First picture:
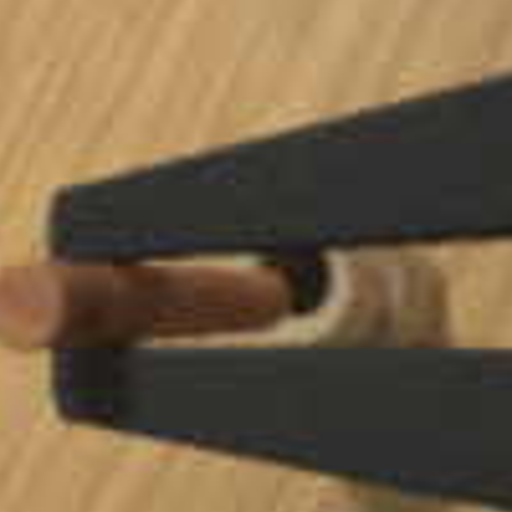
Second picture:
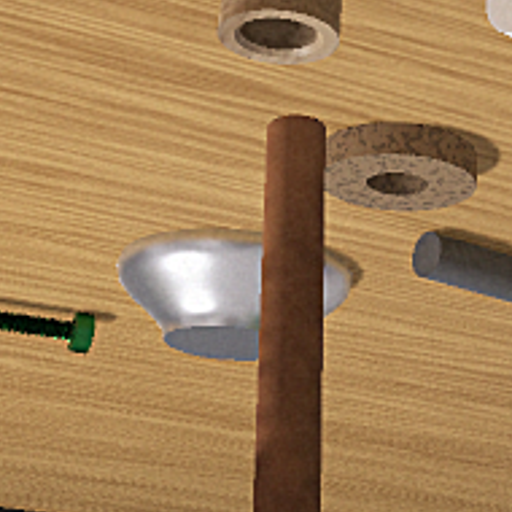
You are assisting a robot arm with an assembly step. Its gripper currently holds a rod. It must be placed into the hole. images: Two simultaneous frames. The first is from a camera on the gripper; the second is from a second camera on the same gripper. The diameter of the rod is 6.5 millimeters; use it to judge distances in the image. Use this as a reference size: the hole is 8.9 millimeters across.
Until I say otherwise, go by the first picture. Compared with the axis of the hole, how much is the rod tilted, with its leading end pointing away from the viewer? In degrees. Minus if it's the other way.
1
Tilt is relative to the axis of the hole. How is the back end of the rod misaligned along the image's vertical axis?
Tilted down
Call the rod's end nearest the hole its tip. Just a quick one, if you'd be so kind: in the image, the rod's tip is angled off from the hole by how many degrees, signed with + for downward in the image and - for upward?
-3°
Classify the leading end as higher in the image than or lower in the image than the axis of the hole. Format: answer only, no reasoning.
lower
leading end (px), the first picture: (261, 300)
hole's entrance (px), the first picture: (292, 278)
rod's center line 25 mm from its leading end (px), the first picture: (183, 302)
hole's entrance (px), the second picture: (278, 38)
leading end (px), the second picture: (296, 125)
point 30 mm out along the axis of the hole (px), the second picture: (253, 301)
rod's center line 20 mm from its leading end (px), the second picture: (291, 306)
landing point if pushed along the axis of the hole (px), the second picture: (303, 40)
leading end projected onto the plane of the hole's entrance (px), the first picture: (288, 305)
